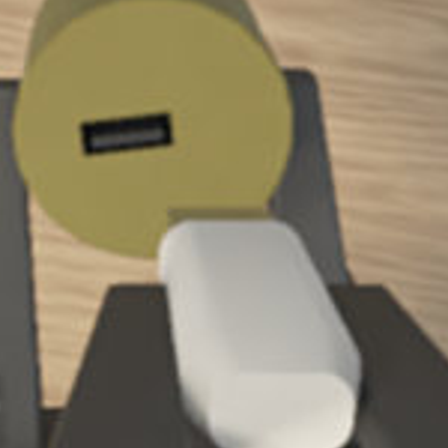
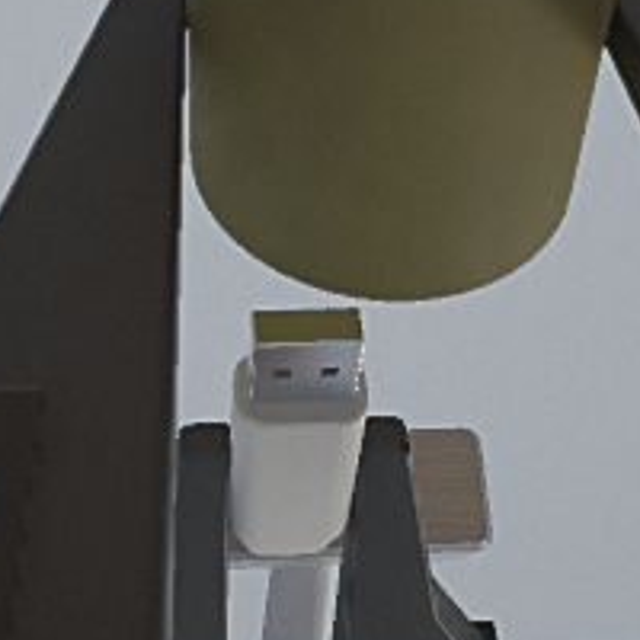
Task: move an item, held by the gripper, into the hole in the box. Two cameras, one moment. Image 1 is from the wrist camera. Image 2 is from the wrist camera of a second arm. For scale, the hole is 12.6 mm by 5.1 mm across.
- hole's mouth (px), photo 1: [126, 134]
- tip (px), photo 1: [217, 225]
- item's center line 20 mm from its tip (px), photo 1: [239, 290]
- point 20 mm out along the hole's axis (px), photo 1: [130, 190]
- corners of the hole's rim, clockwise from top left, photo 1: [78, 122], [171, 111], [174, 146], [83, 157]
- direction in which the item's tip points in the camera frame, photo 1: [0.01, -0.33, 0.94]
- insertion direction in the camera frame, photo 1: [0.03, -0.40, 0.92]
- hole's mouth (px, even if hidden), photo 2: [414, 148]
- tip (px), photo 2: [307, 325]
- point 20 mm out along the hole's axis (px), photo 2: [398, 278]
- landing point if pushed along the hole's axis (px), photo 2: [315, 174]
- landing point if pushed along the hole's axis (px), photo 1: [201, 155]
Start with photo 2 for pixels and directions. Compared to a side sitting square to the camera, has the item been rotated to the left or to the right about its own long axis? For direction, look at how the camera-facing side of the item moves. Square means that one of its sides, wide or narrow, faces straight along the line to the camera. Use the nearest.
right
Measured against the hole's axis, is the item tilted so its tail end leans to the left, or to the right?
left
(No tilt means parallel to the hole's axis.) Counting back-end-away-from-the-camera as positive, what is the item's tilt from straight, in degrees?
4 degrees
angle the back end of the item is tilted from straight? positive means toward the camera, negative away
-4°
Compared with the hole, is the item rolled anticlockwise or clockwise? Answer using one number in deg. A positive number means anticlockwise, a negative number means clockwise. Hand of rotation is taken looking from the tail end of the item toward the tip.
-8
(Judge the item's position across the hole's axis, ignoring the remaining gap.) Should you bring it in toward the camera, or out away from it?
Out away from it
